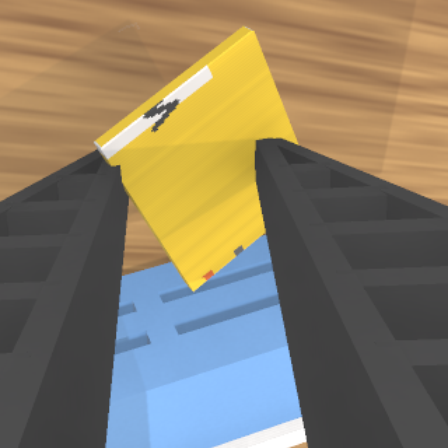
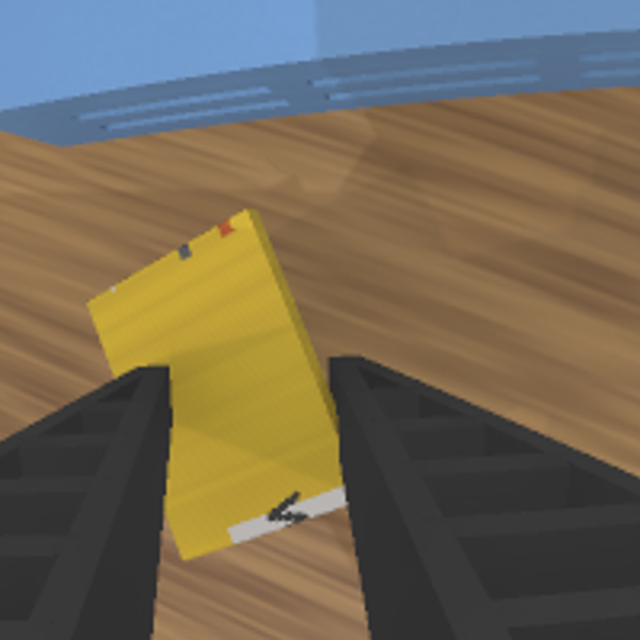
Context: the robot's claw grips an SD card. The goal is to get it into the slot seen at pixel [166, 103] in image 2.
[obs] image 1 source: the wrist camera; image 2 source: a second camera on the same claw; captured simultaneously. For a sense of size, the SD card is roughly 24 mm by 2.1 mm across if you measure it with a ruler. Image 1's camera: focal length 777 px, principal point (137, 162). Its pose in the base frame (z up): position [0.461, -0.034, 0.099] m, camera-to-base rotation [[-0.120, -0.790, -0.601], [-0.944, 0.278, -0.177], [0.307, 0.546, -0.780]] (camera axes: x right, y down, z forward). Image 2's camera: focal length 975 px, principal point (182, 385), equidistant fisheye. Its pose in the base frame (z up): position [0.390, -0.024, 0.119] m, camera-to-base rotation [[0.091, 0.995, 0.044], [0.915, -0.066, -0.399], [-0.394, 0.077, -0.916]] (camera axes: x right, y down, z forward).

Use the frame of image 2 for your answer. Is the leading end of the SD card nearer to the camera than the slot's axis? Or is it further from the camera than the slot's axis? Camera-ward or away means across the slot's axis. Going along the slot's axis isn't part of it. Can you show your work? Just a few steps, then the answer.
Image 2: leading end at (166, 257), slot at (166, 103)
Image 1: leading end at (251, 237), slot at (245, 307)
Let g be the gap along the axis, d the offset away from image 2's camera, and s the offset to the right in image 2
s ≈ -0.9 mm
In image 2 it looks 16.9 mm out along the axis: 0.97 g + 0.23 d = 16.9
In image 1 it looks 10.3 mm out along the axis: 0.68 g + 0.73 d - 0.01 s = 10.3
Solving: g = 18.1 mm, d = -2.7 mm
Final answer: nearer
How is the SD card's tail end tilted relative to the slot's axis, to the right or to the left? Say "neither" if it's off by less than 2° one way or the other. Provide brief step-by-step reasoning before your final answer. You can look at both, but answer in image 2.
Leading end at (166, 257)
30 mm back along its center line: (265, 513)
If it were straight, that would be at (181, 526)
The difference has a component of 82.8 px to the right
At about 9.08 px/mm, that's 82.8 / 9.08 = 9.1 mm
Its tail end leans asin(9.1 / 30) = 18° that way, so its leading end points to the left
Final answer: right
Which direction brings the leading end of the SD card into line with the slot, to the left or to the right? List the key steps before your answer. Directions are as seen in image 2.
Leading end at (166, 257), slot at (166, 103)
Gap along the axis ≈ 17.9 mm
Pushed straight in, it lands at (158, 99)
Its miss has a component of 7.6 px to the left
Scale that way ≈ 8.81 px/mm
Offset = 7.6 / 8.81 = 0.9 mm
Final answer: right
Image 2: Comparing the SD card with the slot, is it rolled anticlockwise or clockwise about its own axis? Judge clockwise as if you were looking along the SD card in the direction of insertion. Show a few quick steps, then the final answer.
Across its leading end, its midline runs from (92, 301) to (251, 208)
Matched to the slot, that would run from (79, 301) to (261, 210)
So it's rolled about 12° anticlockwise
Final answer: anticlockwise
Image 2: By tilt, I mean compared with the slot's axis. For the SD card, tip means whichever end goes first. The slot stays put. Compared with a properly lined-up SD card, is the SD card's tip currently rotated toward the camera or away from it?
The tip is rotated 11° away from the camera.
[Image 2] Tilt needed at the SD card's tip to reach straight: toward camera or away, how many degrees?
Toward, 11°
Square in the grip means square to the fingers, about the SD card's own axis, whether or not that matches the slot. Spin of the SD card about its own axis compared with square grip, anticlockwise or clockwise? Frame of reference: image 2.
anticlockwise
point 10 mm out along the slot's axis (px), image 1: (245, 263)
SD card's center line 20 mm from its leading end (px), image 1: (206, 149)
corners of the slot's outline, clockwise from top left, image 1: (172, 322), (309, 281), (317, 292), (178, 335)
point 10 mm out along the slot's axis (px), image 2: (170, 189)
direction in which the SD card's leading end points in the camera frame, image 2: [-0.35, -0.93, 0.12]
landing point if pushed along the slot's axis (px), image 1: (251, 319)
